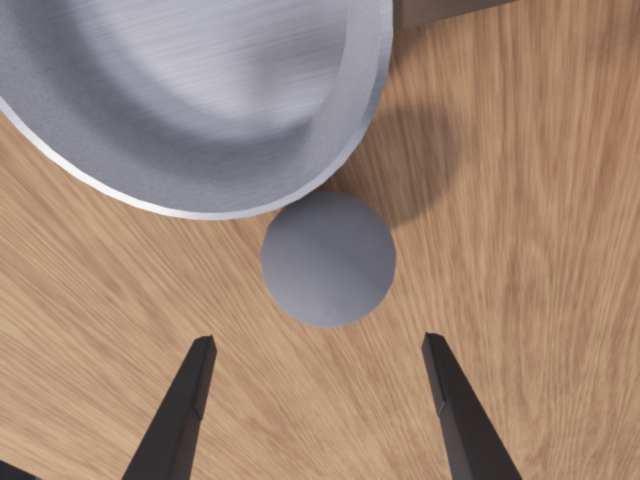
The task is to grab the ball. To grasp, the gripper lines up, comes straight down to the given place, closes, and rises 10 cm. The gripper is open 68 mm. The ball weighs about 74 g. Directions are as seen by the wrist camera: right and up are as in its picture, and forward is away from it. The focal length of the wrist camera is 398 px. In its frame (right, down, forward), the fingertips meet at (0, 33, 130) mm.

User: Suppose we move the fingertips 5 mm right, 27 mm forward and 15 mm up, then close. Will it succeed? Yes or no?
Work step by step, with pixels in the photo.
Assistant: Open fingertips: (244, 287) and (416, 285)
Their height above the table: 57 mm
Way in: clear.
The fingers overlap it by 4 mm from their tips.
They meet a corner or a slope.
That's too steep for friction to hold.
Answer: No

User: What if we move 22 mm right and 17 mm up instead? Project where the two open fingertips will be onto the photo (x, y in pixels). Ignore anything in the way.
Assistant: (283, 291) and (490, 288)

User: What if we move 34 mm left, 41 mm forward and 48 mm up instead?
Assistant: (160, 206) and (318, 204)

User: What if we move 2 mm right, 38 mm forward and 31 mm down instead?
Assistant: (244, 392) and (405, 390)

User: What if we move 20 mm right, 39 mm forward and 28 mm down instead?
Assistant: (287, 384) and (447, 382)
